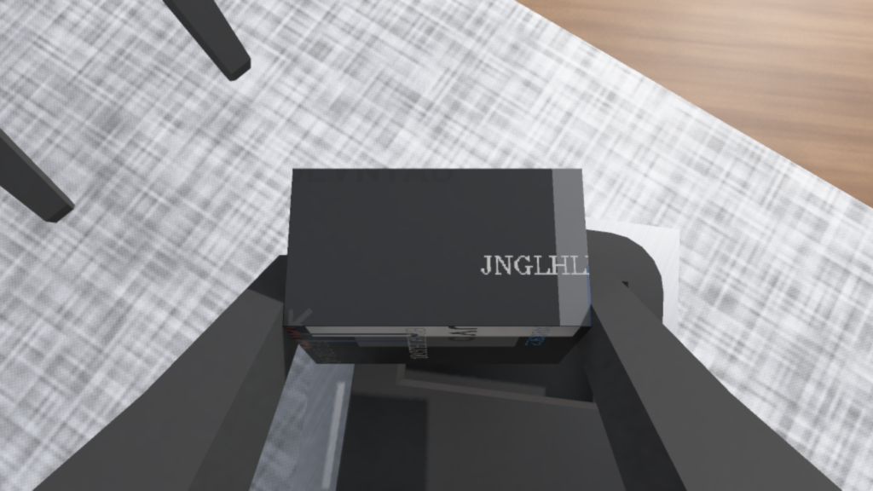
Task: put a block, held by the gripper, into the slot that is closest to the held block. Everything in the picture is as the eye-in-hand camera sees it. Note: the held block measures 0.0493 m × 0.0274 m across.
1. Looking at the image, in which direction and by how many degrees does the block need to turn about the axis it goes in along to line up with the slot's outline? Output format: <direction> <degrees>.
clockwise 7
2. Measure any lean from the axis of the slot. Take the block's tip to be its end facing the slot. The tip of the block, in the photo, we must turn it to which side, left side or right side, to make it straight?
left
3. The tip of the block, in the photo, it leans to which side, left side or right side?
right
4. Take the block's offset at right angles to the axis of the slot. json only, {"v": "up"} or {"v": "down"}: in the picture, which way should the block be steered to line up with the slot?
{"v": "down"}
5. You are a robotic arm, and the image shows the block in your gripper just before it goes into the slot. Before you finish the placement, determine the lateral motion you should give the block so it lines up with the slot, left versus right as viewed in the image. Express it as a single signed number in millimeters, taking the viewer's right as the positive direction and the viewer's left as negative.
+20.3 mm
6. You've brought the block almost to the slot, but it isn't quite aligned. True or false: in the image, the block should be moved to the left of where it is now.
False
